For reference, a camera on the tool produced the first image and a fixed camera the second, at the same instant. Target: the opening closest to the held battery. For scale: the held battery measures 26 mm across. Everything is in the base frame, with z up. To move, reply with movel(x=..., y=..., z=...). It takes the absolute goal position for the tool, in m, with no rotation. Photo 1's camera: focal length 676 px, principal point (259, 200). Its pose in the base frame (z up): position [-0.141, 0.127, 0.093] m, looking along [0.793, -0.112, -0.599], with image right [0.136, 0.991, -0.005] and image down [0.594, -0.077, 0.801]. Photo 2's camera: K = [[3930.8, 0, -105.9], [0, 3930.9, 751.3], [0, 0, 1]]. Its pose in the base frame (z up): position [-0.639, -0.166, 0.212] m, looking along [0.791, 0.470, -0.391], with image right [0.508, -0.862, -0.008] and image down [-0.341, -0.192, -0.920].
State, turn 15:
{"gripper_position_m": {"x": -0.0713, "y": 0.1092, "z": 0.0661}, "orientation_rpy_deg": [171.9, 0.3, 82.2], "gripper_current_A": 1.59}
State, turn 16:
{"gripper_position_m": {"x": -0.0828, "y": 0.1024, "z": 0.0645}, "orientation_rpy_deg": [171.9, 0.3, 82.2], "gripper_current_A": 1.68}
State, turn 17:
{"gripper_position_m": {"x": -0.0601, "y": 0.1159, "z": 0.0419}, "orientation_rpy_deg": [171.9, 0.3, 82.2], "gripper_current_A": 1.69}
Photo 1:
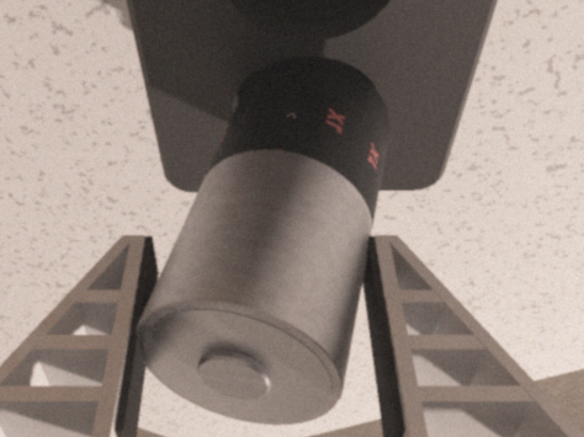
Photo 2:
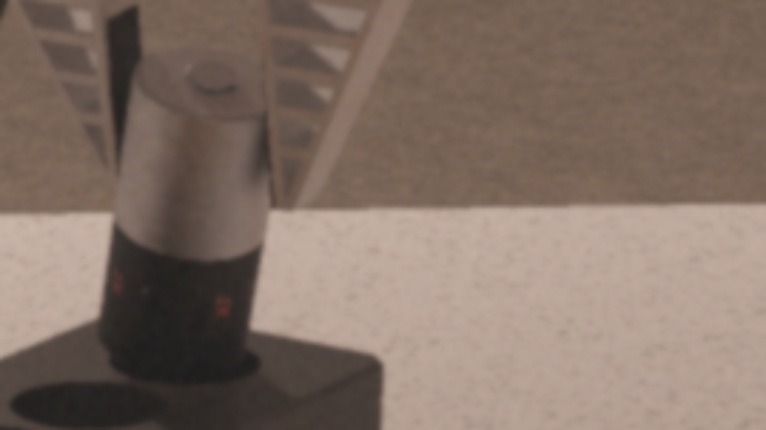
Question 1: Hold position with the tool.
movel(x=-0.0601, y=0.1159, z=0.0419)

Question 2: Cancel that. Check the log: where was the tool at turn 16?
{"x": -0.0828, "y": 0.1024, "z": 0.0645}

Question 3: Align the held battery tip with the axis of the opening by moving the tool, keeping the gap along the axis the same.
movel(x=-0.0575, y=0.1145, z=0.0419)
